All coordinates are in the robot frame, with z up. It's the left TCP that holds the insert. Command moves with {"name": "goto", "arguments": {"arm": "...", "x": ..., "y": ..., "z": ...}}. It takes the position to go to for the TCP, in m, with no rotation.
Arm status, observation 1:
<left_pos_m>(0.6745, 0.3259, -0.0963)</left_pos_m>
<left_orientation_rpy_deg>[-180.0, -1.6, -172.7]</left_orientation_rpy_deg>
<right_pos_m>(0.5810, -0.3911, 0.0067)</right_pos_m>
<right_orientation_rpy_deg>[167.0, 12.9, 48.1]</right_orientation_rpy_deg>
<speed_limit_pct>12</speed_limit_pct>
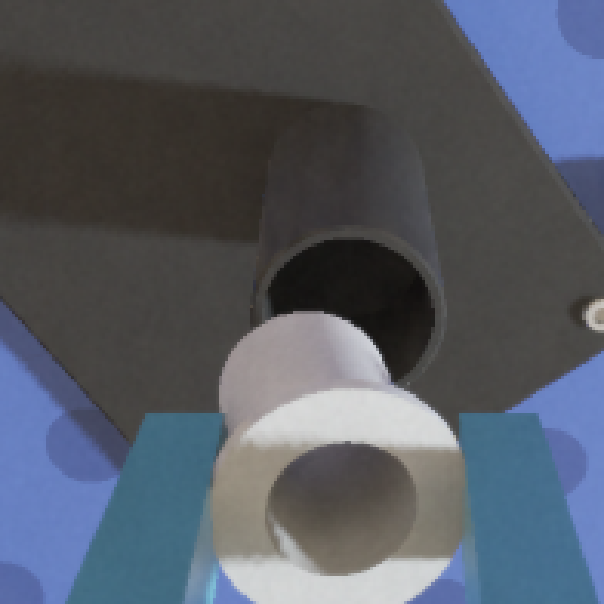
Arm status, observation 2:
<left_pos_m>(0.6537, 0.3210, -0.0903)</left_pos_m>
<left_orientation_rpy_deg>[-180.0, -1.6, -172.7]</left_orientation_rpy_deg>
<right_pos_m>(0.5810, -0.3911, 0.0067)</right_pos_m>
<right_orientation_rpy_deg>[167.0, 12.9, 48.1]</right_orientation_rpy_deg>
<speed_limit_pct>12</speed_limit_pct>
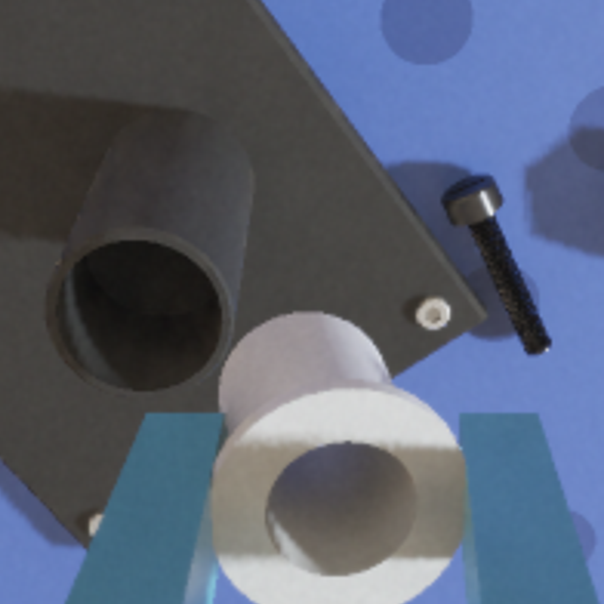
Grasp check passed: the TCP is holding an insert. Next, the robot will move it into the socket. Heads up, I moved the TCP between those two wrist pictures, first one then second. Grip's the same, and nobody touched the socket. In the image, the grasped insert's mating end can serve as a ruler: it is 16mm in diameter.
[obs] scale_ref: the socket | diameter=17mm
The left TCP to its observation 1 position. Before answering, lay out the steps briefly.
Now at (0.6537, 0.3210, -0.0903)
Move by (0.0208, 0.0049, -0.0060)
x: 0.6537 + 0.0208 = 0.6745
y: 0.3210 + 0.0049 = 0.3259
z: -0.0903 - 0.0060 = -0.0963
Answer: {"name": "goto", "arguments": {"arm": "left", "x": 0.6745, "y": 0.3259, "z": -0.0963}}
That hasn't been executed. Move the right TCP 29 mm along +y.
{"name": "goto", "arguments": {"arm": "right", "x": 0.5810, "y": -0.3621, "z": 0.0067}}
